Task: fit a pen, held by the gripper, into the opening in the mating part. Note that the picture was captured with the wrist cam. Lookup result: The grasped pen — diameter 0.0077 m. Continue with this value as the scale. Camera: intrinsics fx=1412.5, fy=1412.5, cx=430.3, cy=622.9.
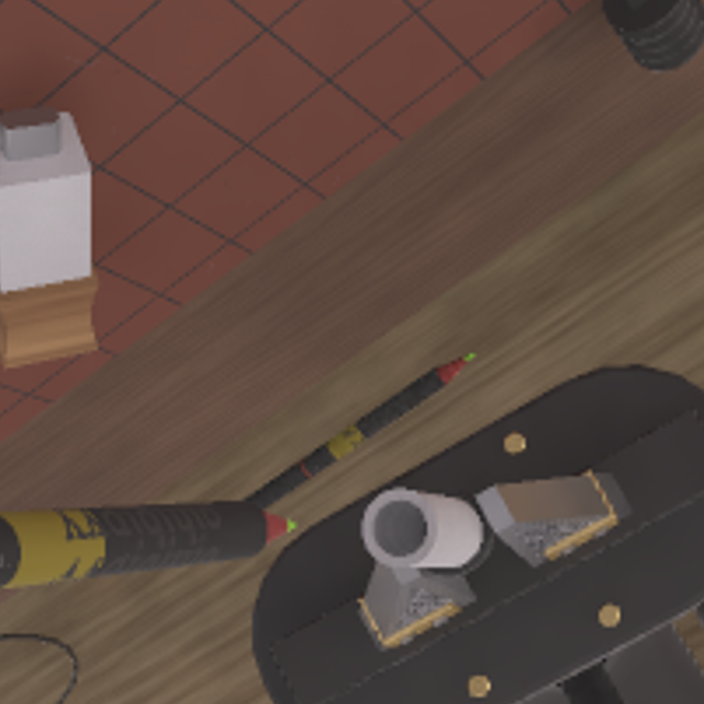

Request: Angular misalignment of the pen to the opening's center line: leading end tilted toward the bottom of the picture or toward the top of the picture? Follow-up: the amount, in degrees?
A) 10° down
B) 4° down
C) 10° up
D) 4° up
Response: D
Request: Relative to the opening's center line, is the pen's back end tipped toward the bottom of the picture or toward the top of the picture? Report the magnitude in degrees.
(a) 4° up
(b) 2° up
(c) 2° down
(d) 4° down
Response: d
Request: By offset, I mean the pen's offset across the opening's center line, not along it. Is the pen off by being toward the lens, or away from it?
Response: Away from the lens, 8 mm.
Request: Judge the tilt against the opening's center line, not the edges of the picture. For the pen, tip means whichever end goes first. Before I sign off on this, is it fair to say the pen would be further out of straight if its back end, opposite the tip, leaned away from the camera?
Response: Yes
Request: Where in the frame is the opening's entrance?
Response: (399,528)
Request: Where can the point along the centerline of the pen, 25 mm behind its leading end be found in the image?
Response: (200,533)
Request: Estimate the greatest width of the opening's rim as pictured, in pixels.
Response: 57
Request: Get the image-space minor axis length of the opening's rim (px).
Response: 54
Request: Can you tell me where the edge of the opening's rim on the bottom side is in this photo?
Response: (397,556)
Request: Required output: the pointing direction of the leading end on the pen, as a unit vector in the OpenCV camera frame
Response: [0.38, -0.10, 0.92]
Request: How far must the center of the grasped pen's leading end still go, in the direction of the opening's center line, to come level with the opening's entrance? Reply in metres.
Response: 0.027 m
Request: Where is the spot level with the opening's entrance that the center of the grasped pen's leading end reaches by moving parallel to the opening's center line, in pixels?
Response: (353,529)
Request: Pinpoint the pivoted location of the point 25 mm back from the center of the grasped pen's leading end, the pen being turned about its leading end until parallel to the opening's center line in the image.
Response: (221,519)
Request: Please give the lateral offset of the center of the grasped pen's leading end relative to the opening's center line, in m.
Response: 0.008
